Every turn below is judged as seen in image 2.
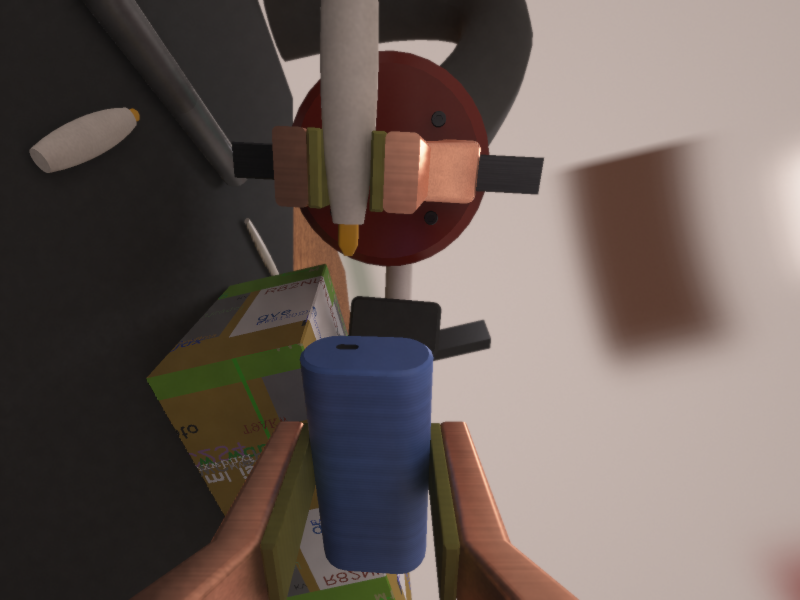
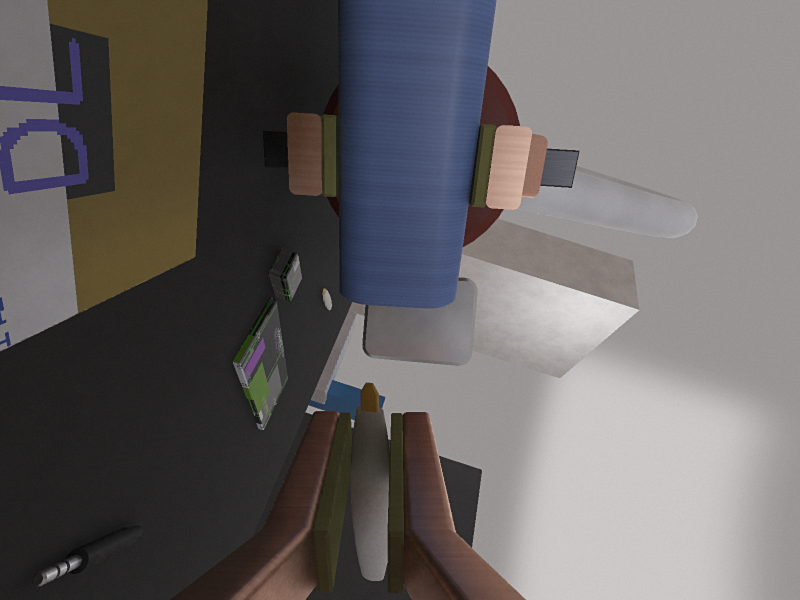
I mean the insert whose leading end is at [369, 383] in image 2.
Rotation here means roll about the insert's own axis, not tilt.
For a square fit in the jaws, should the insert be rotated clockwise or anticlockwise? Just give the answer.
anticlockwise
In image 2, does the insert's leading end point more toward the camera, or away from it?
toward
